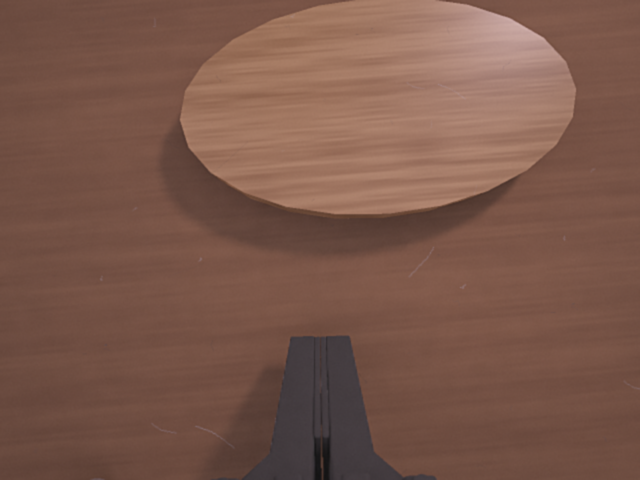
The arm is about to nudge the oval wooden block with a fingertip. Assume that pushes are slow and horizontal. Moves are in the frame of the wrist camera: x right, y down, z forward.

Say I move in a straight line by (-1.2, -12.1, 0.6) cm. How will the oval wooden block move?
It slides, and turns clockwise by about 45° (seen from above).

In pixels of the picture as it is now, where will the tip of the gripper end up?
(291, 56)

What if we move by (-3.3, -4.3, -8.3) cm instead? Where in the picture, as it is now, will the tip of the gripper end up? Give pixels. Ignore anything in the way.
(104, 261)

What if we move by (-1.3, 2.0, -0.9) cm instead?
(285, 425)

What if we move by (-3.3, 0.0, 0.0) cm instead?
(234, 360)
